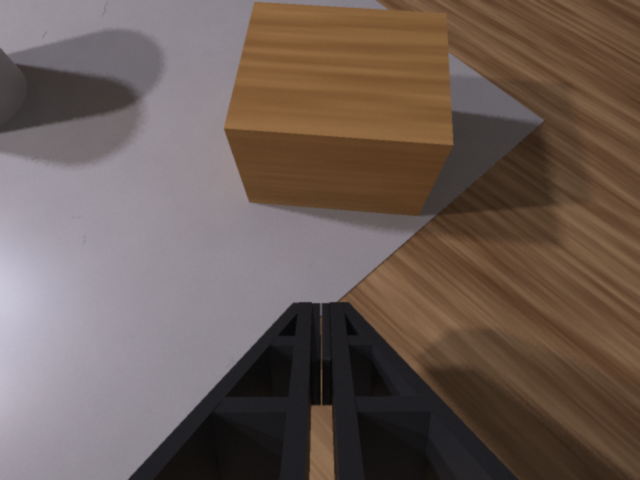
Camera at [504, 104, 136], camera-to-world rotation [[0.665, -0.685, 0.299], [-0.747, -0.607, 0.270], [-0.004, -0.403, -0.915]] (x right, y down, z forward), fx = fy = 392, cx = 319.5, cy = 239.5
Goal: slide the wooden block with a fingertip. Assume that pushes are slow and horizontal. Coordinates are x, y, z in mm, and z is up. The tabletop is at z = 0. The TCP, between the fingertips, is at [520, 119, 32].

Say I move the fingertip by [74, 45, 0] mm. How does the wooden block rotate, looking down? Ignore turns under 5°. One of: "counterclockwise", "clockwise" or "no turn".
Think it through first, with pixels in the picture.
The push goes from [321, 323] to [365, 80].
In the picture, it goes mostly up.
The center of mass is at [340, 114]. Projected to the push's height, it's at [341, 94].
The push's line passes right of the center of mass.
Pushing up, right of the center of mass, turns it counterclockwise.
Answer: counterclockwise
